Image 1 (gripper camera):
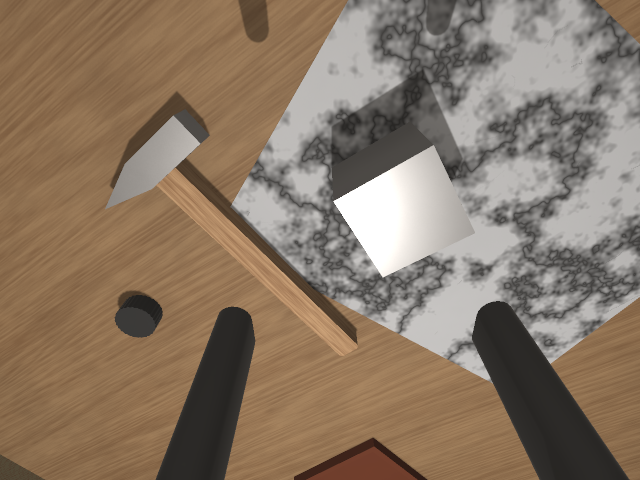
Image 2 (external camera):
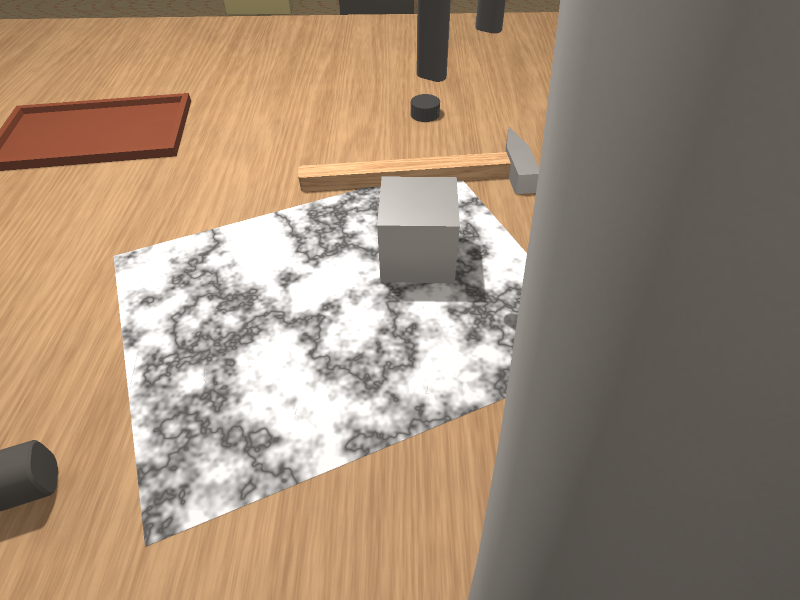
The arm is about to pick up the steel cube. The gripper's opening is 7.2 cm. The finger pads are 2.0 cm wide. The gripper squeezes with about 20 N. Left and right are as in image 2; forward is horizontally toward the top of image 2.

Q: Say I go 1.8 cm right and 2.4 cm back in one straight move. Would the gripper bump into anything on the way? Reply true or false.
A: false
